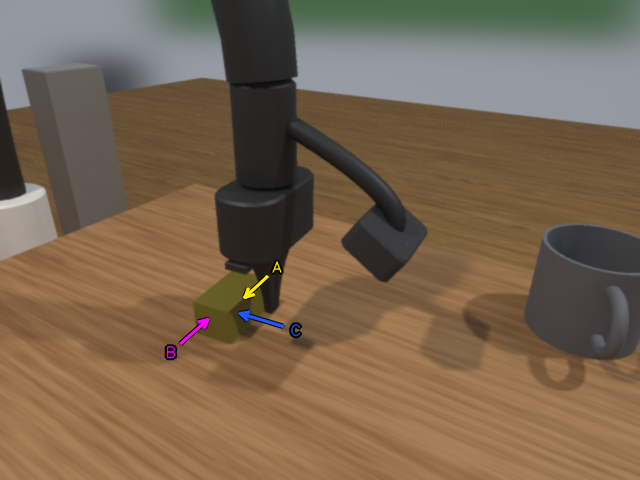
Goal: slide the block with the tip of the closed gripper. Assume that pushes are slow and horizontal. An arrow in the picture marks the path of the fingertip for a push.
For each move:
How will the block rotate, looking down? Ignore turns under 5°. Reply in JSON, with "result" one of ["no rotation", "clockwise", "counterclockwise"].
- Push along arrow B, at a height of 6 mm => {"result": "clockwise"}
